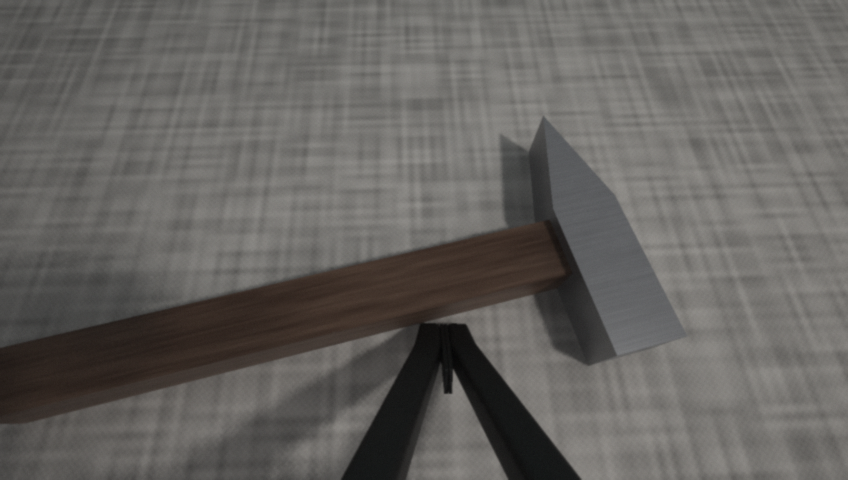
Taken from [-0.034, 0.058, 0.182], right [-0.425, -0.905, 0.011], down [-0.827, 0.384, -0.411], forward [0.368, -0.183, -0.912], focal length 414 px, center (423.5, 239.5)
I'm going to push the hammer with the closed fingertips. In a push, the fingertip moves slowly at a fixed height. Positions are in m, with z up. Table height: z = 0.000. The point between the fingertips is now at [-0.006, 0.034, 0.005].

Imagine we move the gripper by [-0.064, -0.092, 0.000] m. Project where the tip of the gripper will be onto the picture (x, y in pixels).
[713, 381]

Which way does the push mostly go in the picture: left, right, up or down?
right

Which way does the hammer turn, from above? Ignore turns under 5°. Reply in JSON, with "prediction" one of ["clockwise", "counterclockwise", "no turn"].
{"prediction": "counterclockwise"}

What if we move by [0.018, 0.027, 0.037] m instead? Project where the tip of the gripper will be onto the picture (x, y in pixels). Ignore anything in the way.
[357, 298]
